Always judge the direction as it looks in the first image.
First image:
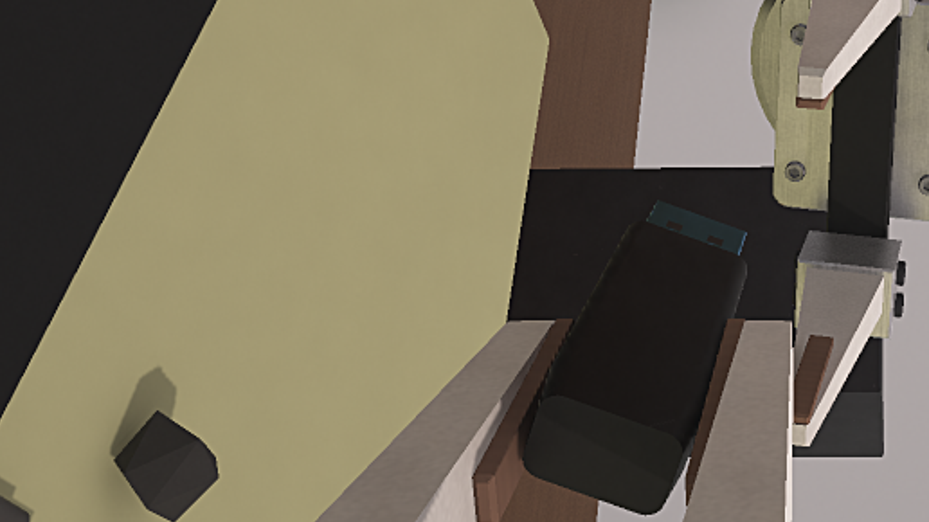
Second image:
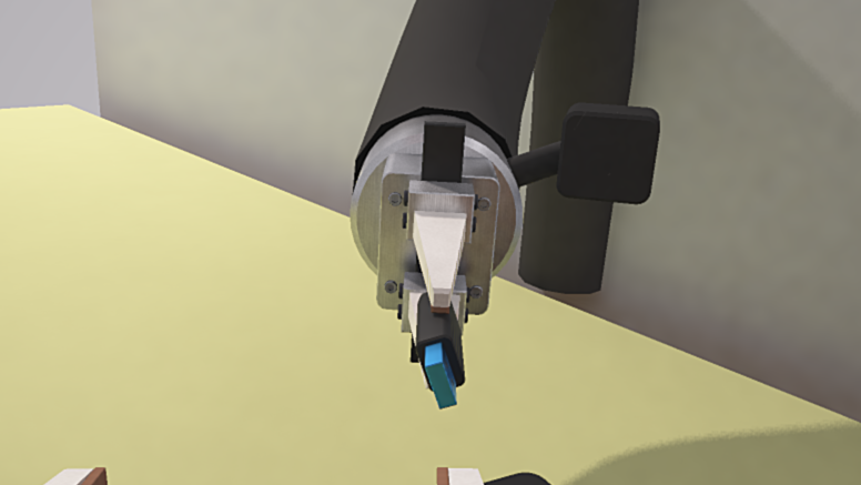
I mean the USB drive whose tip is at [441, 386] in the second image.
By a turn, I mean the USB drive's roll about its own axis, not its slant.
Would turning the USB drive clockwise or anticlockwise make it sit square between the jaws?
Anticlockwise
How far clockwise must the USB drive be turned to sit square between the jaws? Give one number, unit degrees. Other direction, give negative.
-21.1
